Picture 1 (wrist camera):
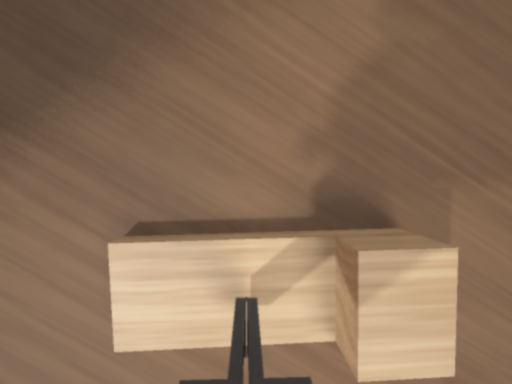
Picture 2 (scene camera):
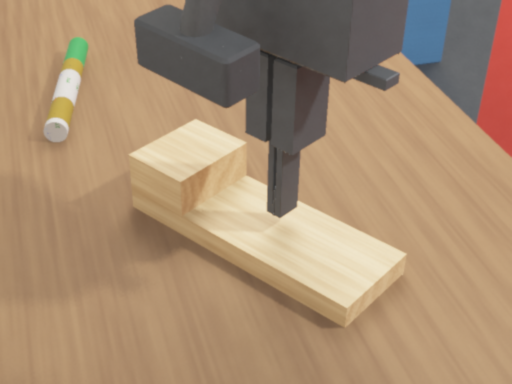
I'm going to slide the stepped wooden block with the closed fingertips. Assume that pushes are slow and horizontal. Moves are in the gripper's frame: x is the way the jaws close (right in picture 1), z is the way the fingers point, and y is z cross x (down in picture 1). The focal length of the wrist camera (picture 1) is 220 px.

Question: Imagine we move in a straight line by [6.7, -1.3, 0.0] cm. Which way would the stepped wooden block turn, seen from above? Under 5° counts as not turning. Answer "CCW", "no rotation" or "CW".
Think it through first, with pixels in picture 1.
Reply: The push goes from [246, 312] to [384, 284].
In picture 1, it goes mostly right.
The center of mass is at [301, 290]. Projected to the push's height, it's at [306, 300].
The push's line passes through the center of mass.
Pushing right, through the center of mass, slides it with almost no turn.
Answer: no rotation

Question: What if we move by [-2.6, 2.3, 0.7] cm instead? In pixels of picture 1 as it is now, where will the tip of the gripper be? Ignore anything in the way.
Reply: [194, 349]
